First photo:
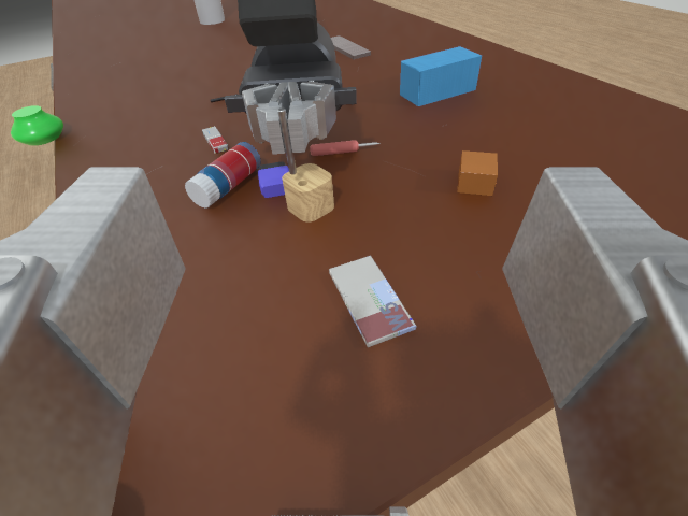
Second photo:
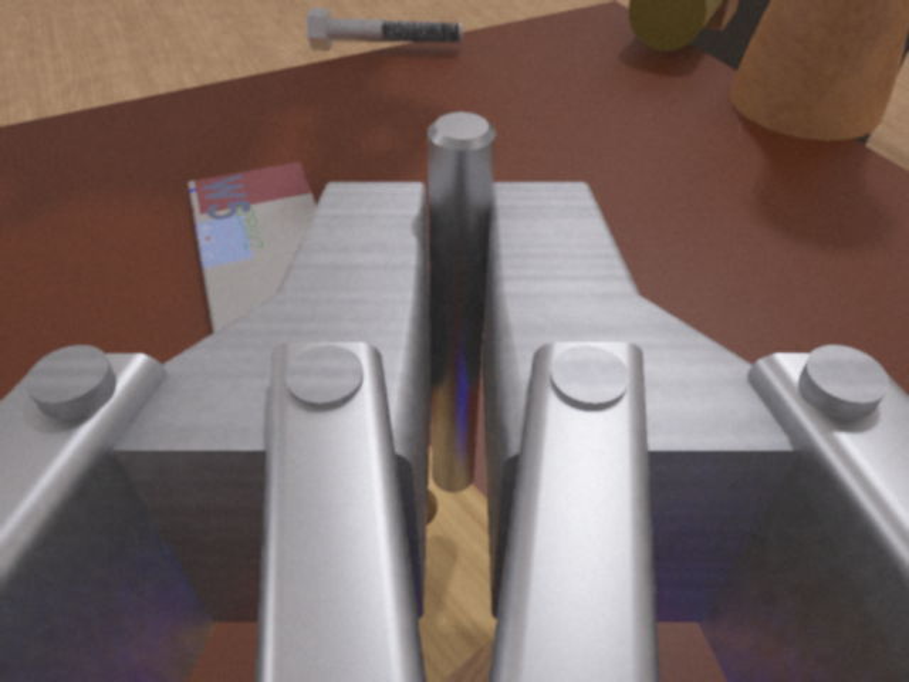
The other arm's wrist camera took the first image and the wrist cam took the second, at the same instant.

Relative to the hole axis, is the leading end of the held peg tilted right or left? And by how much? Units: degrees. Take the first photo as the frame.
Right, 1.1°
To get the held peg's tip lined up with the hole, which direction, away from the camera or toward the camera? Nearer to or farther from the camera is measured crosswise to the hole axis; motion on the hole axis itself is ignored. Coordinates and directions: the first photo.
Toward
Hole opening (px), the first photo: x=302, y=183
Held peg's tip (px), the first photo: x=293, y=173
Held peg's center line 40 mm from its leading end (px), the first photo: x=283, y=121
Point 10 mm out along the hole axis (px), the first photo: x=300, y=171
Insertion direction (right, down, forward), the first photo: [0.05, 0.71, 0.71]
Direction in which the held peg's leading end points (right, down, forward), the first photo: [0.07, 0.71, 0.70]
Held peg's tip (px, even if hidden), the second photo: x=453, y=477
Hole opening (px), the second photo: x=411, y=506
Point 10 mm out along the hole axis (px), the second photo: x=407, y=463
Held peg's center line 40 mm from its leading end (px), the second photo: x=459, y=213
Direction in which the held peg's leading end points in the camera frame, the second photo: [-0.02, 0.70, 0.72]
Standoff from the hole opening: 8.4 mm
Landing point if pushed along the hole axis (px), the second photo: x=453, y=512
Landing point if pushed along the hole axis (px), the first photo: x=295, y=182
